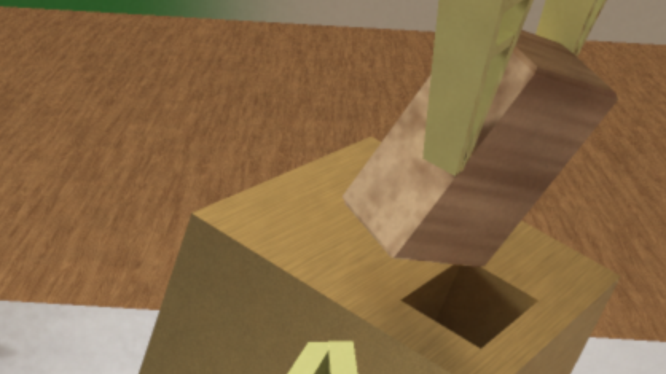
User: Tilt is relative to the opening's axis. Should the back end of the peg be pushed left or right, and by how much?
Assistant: Left, 13.4°
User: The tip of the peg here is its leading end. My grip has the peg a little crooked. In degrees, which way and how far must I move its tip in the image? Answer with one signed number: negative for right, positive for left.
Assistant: -13.4°
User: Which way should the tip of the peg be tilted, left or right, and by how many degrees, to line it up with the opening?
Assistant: Right, 13.4 degrees
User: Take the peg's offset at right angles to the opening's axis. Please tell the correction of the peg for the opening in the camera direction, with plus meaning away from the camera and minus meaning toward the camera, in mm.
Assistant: +13.7 mm
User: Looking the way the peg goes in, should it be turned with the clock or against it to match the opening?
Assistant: Against it
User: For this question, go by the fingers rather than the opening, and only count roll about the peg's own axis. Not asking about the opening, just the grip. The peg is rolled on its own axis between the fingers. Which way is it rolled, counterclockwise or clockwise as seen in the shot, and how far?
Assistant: Clockwise, 22.3°
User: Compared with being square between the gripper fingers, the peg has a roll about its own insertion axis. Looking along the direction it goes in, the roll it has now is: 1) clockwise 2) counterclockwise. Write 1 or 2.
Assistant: 1
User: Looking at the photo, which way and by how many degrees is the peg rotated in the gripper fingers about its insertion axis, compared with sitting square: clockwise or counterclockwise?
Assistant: clockwise, 22.3°
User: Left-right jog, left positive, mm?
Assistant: -15.8 mm
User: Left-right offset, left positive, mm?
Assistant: 15.8 mm
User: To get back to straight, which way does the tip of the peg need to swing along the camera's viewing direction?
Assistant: Away from the camera
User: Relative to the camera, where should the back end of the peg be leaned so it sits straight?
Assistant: Toward the camera
